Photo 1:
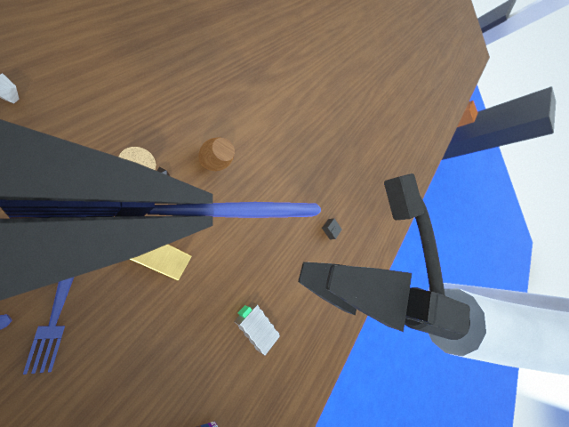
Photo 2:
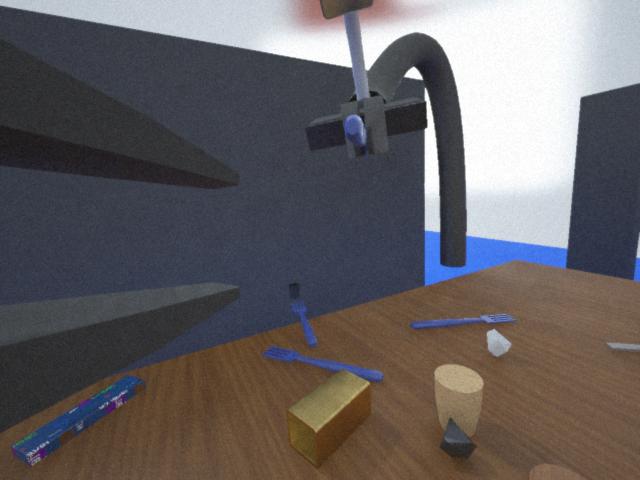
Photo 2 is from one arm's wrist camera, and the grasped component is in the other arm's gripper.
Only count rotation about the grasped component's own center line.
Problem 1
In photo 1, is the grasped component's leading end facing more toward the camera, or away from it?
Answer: away
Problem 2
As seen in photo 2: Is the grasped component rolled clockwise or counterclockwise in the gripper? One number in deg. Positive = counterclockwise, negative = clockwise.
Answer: -12
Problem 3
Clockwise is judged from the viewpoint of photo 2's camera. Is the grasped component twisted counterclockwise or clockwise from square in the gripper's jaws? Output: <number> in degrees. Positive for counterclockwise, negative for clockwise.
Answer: -12
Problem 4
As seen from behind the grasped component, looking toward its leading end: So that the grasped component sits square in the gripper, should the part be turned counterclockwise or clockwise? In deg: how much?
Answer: 12 degrees clockwise
